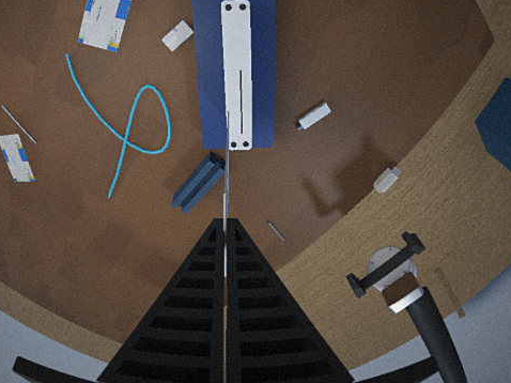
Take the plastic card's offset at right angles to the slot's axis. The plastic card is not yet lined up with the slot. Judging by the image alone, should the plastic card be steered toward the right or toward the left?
Toward the right

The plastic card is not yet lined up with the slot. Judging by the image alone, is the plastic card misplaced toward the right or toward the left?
Toward the left

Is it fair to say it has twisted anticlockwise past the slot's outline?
No

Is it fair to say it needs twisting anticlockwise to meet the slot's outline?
Yes

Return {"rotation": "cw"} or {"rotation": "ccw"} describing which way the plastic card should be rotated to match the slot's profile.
{"rotation": "ccw"}

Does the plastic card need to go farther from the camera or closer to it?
Closer to the camera, by 17.6 mm.

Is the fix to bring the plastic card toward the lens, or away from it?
Toward the lens, 17.6 mm.
